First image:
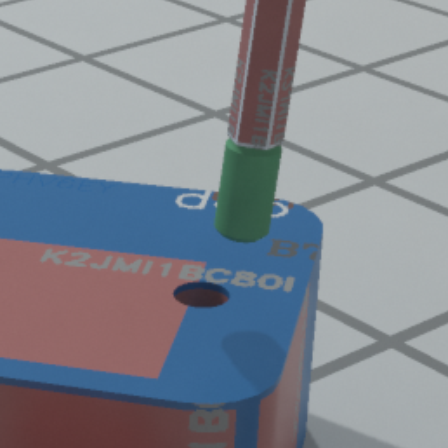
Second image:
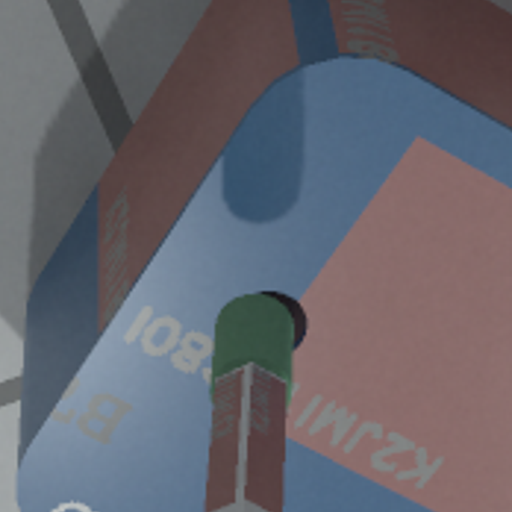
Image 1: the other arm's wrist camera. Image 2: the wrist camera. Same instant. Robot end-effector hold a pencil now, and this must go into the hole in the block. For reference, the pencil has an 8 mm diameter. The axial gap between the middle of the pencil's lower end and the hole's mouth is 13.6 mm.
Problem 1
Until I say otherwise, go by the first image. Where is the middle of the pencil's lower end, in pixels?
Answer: (240, 233)
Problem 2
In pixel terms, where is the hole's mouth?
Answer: (201, 294)
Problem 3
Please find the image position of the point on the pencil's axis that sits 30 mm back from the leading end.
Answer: (270, 33)
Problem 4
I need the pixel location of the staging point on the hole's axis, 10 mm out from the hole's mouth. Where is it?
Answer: (204, 235)
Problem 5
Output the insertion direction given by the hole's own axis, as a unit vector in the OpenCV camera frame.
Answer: [0.02, 0.88, 0.47]
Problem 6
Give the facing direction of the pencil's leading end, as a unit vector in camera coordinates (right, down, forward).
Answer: [-0.06, 0.88, 0.47]
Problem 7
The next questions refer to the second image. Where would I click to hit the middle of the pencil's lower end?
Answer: (254, 324)
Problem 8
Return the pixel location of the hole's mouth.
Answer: (267, 326)
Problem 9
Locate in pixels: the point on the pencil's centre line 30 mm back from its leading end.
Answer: (245, 484)
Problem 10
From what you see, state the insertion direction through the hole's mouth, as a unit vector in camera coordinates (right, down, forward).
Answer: [0.01, -0.63, 0.78]
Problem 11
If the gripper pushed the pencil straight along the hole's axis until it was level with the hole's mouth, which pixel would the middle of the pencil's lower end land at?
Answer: (247, 260)
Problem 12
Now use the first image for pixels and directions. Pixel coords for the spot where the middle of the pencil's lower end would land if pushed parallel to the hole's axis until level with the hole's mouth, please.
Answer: (235, 316)
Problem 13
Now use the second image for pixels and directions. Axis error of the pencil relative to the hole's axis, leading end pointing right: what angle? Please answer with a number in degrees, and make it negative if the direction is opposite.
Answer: 5
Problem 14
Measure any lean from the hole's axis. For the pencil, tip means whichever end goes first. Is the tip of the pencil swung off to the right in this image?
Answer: Yes.
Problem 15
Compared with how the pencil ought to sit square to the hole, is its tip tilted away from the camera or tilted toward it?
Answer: Away from the camera
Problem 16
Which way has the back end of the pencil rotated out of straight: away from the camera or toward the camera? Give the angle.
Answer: Toward the camera, 2°
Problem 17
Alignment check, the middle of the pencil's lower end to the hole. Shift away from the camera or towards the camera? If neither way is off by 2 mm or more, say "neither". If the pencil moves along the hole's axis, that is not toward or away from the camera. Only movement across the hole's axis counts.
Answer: away
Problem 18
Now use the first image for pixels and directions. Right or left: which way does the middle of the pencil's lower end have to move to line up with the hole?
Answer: left
